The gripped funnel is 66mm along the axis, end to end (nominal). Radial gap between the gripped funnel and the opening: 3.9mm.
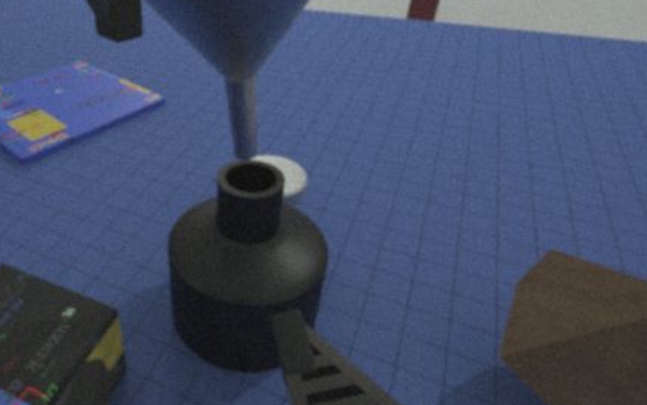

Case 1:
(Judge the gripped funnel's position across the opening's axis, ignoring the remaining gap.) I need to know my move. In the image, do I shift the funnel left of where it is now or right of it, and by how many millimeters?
Right of it, 1.9 mm
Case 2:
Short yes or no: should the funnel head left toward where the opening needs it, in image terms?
No
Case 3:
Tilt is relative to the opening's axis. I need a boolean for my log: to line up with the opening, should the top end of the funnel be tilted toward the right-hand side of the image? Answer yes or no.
yes
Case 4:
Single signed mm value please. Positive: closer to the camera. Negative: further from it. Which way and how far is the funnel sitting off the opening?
5.0
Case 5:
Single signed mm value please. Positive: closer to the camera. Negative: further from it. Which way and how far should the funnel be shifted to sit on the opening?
-5.0
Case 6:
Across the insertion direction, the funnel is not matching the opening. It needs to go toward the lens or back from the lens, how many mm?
Back from the lens, 5.0 mm.
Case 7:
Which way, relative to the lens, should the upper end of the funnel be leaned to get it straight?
Away from the lens
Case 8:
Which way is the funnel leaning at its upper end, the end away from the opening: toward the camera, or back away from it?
Toward the camera
